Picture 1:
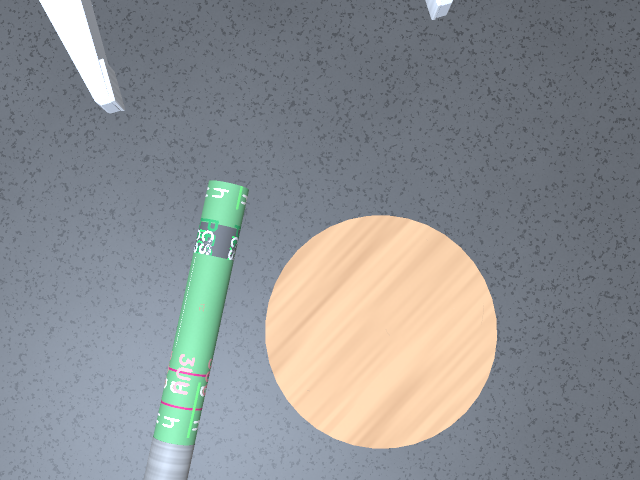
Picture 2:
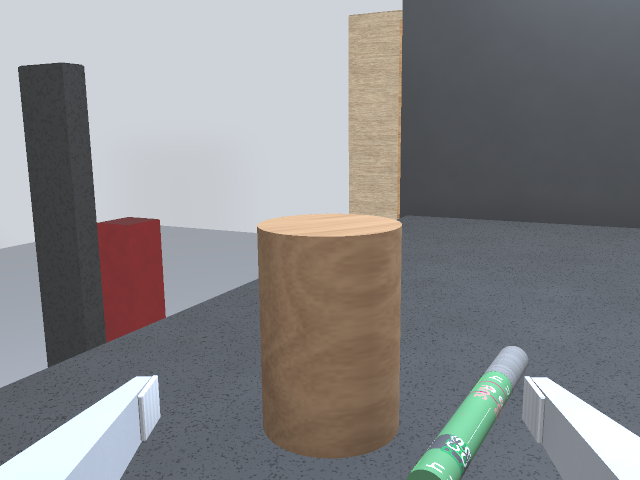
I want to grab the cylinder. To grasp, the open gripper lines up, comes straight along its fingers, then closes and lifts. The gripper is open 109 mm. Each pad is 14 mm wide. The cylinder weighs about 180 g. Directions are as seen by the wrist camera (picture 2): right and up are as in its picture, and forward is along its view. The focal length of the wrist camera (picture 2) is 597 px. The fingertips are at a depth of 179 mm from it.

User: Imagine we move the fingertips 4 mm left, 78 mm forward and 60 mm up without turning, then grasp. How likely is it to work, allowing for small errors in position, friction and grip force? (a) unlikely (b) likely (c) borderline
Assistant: c

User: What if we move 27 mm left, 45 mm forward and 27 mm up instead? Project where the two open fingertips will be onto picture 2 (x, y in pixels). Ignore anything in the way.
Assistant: [119, 293] and [408, 293]

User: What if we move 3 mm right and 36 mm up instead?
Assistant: [168, 277] and [532, 276]
